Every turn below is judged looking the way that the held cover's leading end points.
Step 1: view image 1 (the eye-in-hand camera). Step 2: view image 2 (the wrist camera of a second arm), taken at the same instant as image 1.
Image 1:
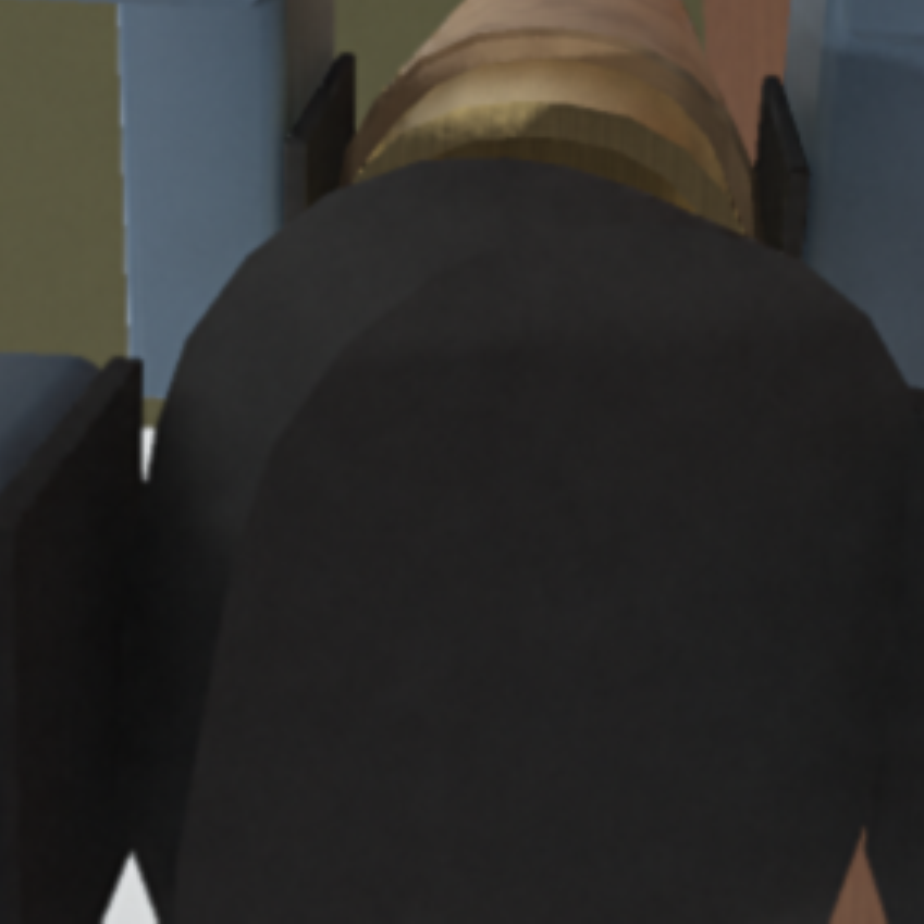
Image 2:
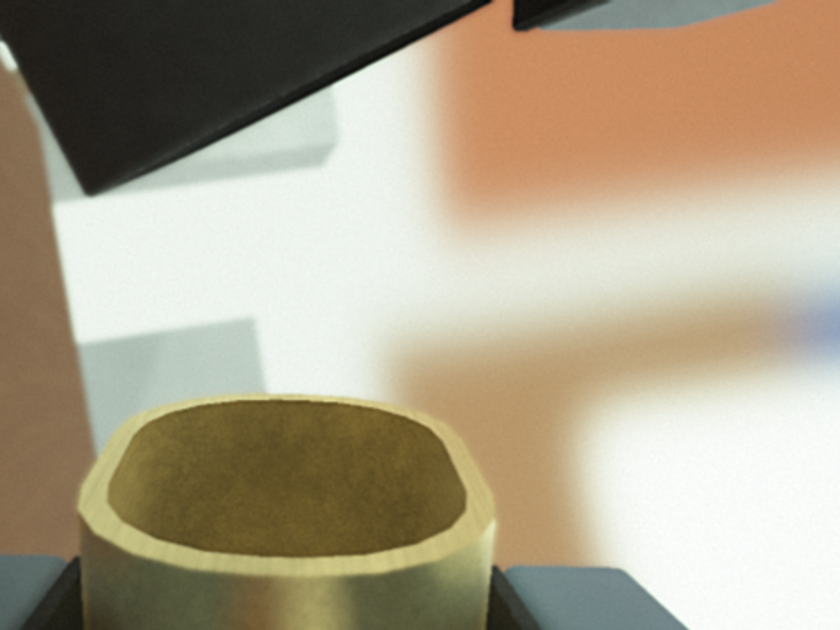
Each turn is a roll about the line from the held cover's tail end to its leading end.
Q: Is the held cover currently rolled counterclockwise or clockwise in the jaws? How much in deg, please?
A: clockwise, 10°
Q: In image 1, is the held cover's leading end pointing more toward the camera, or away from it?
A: away
